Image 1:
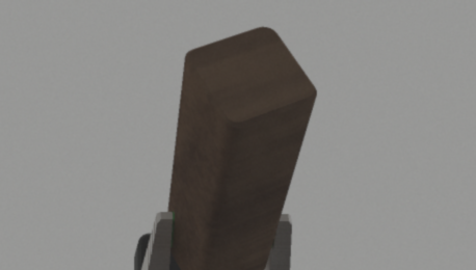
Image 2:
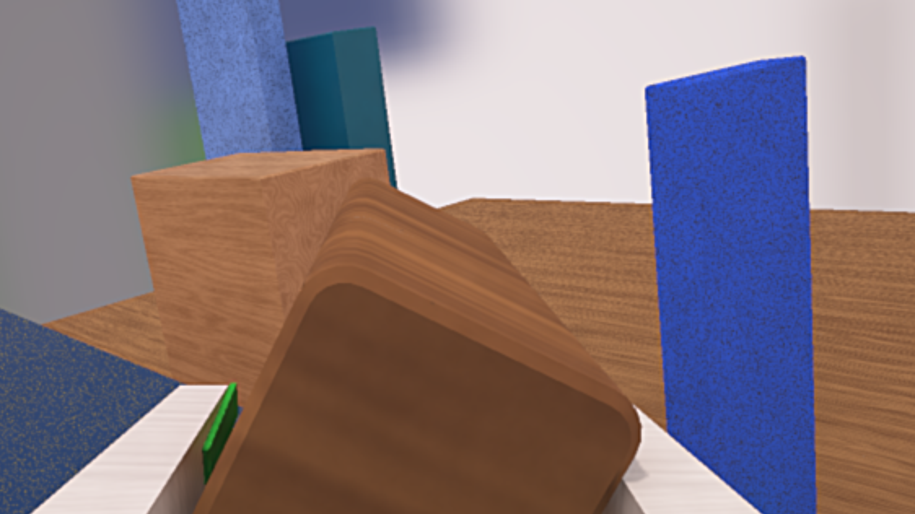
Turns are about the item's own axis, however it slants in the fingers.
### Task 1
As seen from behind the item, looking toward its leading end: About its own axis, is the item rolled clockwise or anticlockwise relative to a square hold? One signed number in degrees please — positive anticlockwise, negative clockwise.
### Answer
-26
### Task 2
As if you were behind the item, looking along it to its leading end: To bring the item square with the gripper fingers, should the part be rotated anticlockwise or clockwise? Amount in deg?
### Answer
anticlockwise, 26°
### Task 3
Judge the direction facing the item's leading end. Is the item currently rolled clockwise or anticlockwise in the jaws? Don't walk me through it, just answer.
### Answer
anticlockwise
